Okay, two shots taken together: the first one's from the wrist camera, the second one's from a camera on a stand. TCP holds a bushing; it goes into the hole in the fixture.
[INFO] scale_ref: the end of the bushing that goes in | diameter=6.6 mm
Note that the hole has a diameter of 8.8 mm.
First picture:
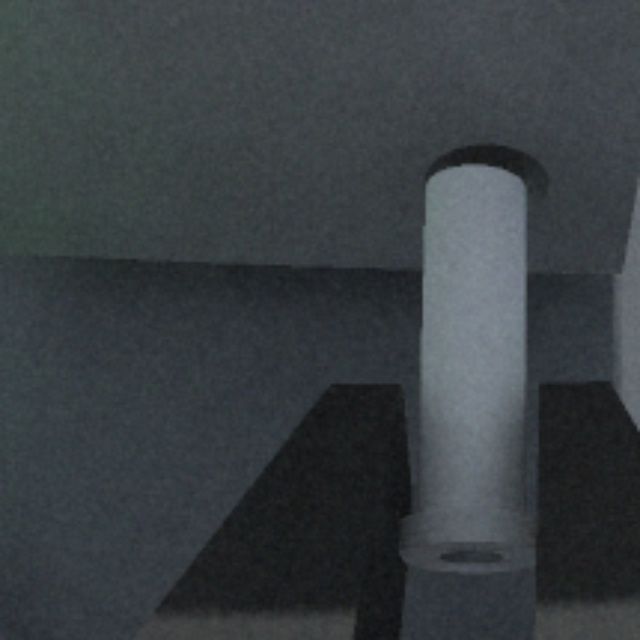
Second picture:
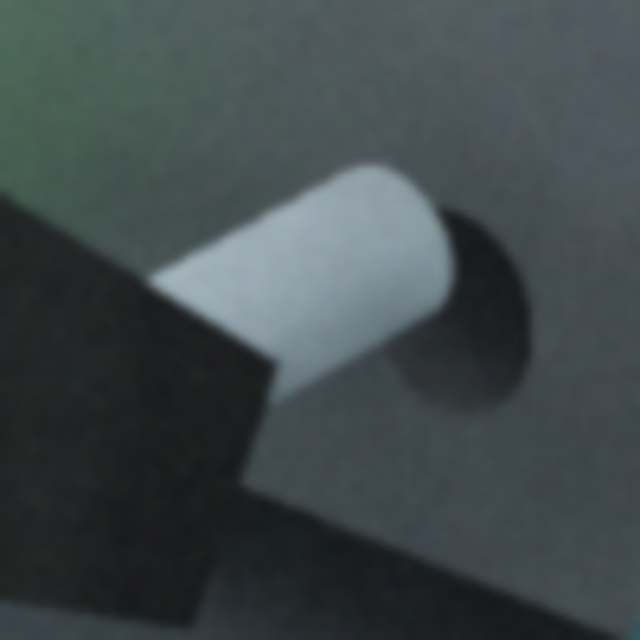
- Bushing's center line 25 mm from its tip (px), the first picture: (471, 556)
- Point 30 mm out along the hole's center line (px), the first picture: (482, 587)
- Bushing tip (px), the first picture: (475, 188)
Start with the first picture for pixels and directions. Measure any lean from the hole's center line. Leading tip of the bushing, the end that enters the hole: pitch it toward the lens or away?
Away
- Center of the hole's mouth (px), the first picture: (486, 183)
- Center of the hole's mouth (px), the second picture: (451, 312)
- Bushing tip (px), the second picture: (390, 242)
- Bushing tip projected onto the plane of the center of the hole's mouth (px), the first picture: (476, 152)
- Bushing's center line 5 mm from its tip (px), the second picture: (305, 289)
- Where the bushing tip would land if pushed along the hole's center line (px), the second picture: (441, 226)
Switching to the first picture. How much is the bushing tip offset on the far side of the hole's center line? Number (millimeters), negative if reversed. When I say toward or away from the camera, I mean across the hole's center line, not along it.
-3.5
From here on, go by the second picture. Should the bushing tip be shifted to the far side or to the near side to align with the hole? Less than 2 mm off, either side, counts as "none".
none
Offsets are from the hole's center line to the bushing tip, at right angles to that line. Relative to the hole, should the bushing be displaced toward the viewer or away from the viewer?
Away from the viewer
